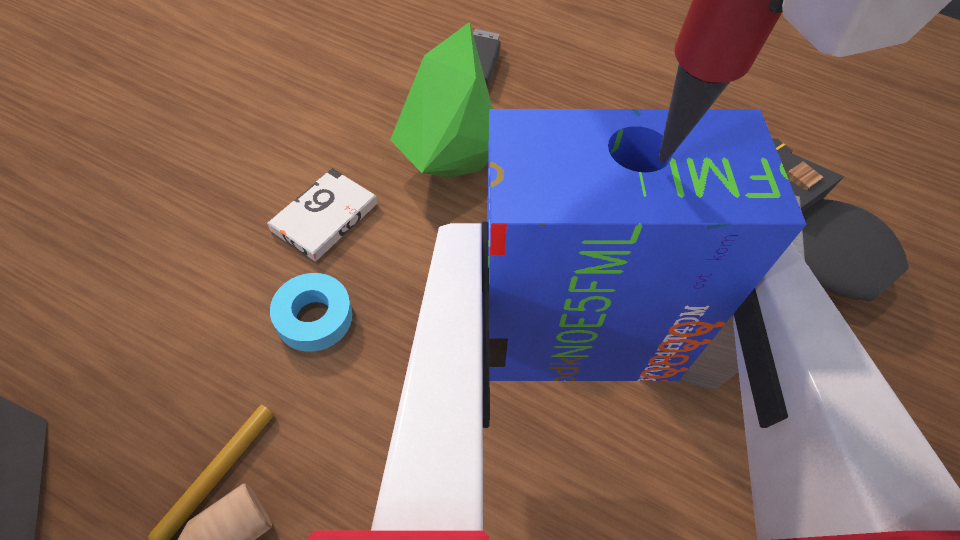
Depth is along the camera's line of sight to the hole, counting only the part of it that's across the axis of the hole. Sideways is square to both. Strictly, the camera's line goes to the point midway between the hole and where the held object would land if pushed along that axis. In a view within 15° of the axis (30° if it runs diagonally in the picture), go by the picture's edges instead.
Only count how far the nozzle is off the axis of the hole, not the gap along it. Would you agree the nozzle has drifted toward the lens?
Yes
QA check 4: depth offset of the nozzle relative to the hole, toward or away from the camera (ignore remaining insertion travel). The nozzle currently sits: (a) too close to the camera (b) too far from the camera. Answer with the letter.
a
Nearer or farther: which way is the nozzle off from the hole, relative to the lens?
Nearer
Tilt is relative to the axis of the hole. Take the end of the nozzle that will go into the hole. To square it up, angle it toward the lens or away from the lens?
Toward the lens
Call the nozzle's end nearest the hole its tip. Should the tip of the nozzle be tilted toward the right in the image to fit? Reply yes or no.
yes
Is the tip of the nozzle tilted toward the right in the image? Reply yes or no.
no
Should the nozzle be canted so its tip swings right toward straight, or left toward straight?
Right
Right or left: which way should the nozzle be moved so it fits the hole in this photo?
left
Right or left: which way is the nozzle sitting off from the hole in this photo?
right
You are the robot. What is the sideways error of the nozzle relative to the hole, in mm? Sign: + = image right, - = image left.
+3.2 mm
